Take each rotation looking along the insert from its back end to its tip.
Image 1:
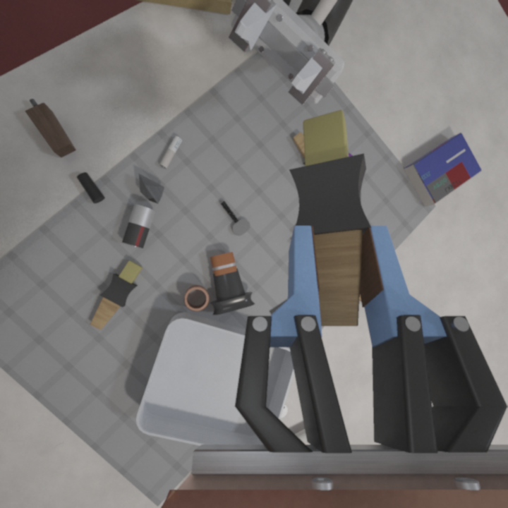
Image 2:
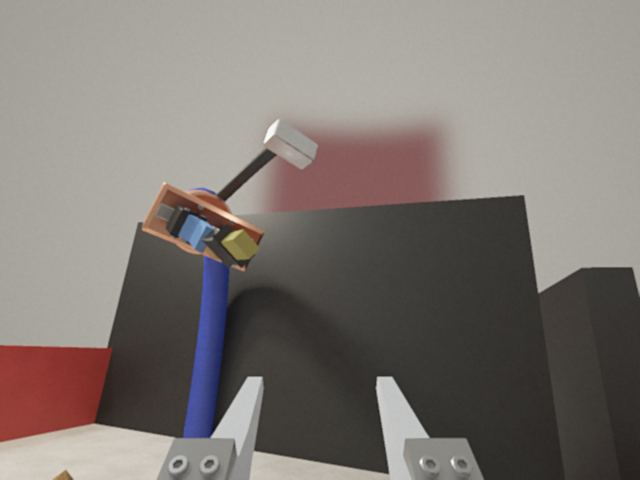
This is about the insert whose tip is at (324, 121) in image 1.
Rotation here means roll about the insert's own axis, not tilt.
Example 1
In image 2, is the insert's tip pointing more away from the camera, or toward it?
Toward

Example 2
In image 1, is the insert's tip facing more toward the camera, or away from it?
Away

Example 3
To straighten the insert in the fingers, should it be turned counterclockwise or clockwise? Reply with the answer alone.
Clockwise

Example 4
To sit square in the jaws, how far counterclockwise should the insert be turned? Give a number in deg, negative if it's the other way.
-24
